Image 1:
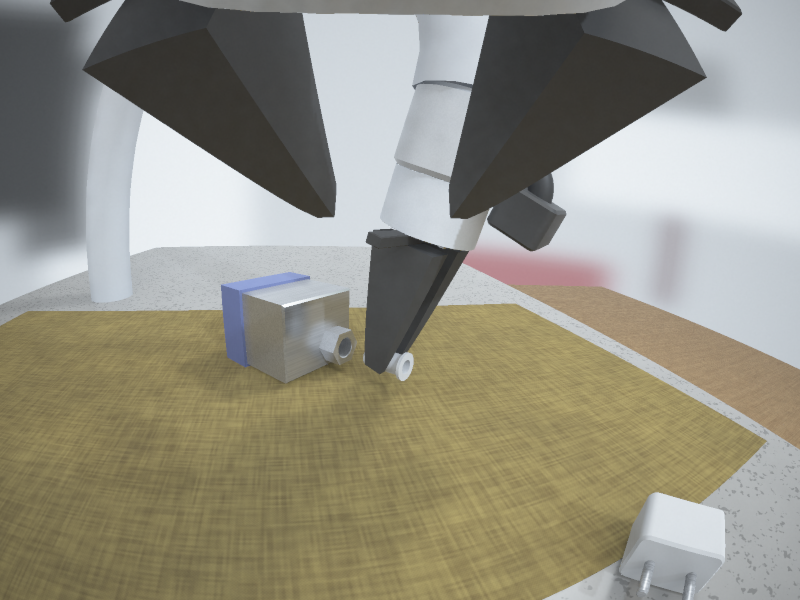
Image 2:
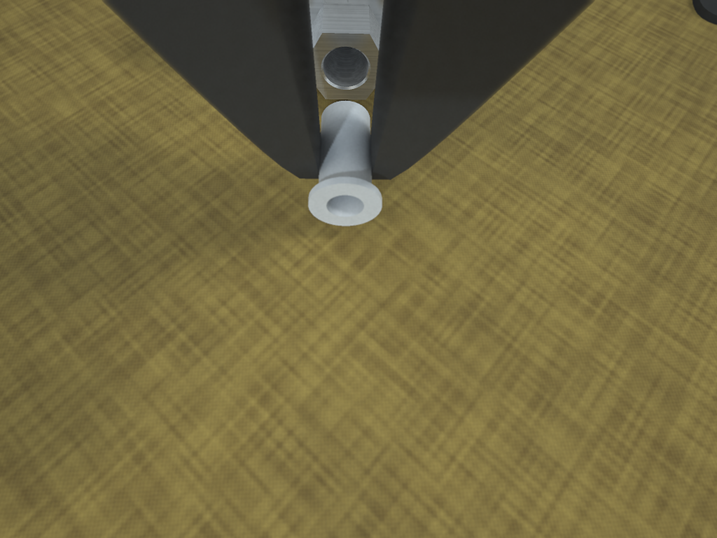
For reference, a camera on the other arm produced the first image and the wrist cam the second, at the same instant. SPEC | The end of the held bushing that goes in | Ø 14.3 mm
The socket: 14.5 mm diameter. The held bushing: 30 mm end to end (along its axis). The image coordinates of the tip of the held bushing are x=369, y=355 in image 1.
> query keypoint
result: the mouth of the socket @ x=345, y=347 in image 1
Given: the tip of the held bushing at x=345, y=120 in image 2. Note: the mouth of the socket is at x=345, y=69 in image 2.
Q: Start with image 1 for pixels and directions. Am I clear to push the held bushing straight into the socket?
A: Yes. It's lined up and straight, so slide it straight in.
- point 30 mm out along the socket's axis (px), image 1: x=378, y=358
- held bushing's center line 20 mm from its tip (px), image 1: x=393, y=362
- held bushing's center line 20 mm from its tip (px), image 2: x=345, y=174
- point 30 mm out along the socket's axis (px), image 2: x=345, y=141
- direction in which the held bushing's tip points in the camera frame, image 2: [-0.01, -0.90, 0.44]
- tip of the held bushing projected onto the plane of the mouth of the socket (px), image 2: x=345, y=69
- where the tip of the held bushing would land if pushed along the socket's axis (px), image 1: x=345, y=347
